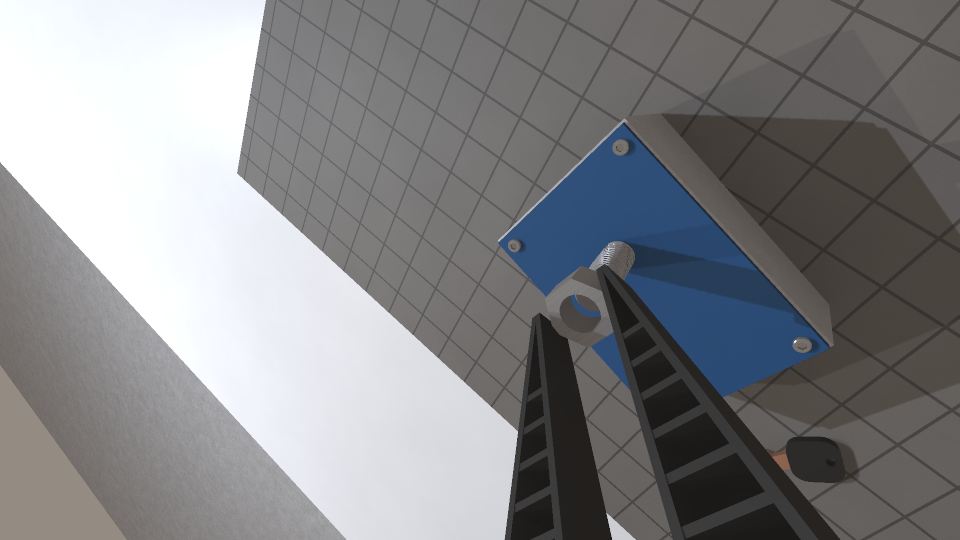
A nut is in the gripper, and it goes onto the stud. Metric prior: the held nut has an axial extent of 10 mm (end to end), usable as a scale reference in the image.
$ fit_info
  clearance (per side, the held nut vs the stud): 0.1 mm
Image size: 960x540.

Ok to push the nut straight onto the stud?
Yes. It's lined up and straight, so push it straight on.
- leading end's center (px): (590, 299)
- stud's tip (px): (592, 295)
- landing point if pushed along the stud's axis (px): (592, 295)
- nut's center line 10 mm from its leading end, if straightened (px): (580, 313)
